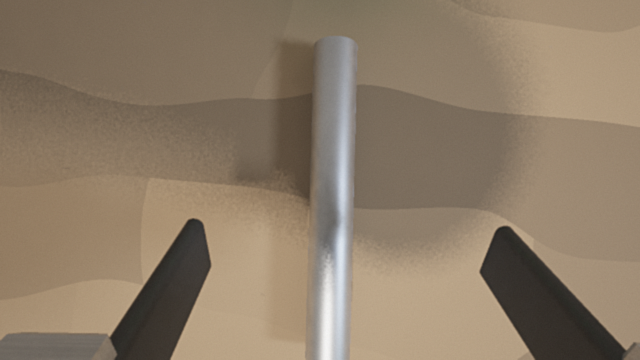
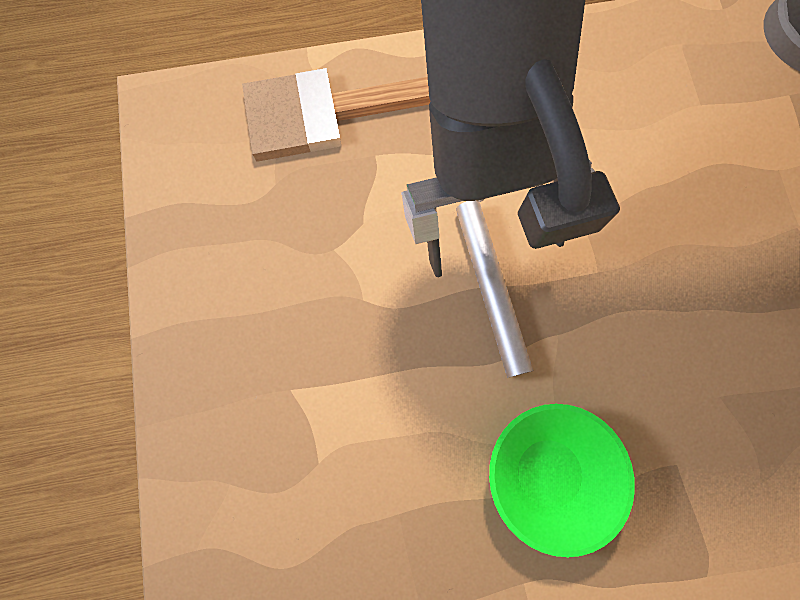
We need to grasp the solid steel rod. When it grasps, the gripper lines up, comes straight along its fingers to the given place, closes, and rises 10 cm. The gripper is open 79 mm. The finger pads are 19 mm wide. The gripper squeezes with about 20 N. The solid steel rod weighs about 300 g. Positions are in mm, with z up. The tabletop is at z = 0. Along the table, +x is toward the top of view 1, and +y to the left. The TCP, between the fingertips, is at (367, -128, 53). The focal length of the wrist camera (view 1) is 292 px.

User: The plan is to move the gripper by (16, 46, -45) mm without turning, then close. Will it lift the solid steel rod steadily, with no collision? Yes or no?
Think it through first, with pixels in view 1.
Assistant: Open fingertips: (141, 187) and (321, 191)
Their height above the table: 8 mm
Way in: a finger hits the solid steel rod at (328, 229).
Answer: No
